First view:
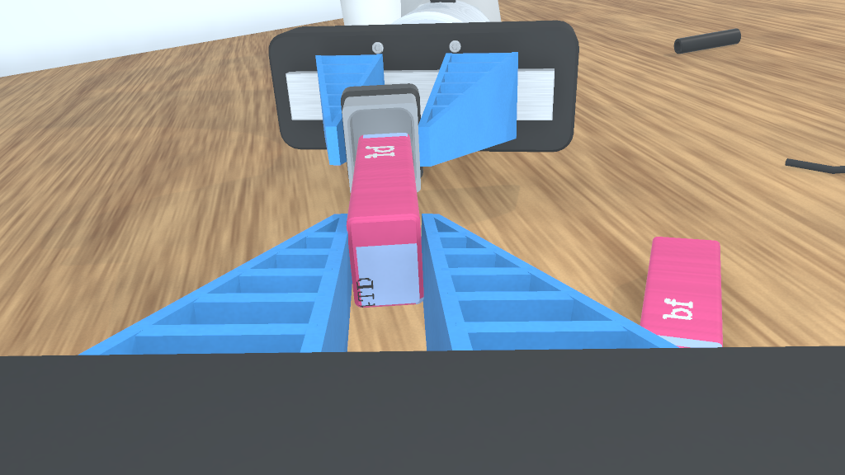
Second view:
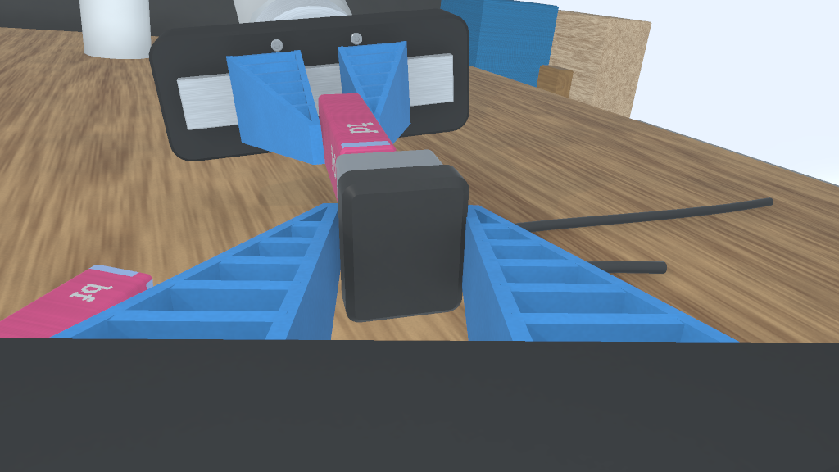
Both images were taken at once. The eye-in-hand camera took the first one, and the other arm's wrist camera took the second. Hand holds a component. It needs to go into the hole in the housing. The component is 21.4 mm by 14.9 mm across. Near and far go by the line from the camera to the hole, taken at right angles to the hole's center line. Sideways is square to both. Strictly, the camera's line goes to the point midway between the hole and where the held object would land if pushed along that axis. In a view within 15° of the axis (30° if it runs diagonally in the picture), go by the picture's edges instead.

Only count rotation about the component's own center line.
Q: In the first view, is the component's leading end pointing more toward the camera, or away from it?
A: Away
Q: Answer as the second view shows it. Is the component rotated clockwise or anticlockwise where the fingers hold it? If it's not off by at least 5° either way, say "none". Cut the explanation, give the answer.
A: none
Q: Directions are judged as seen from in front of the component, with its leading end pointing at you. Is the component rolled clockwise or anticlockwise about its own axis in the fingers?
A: Clockwise
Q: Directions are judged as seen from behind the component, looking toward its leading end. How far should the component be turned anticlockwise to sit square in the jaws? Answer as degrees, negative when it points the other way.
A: -4
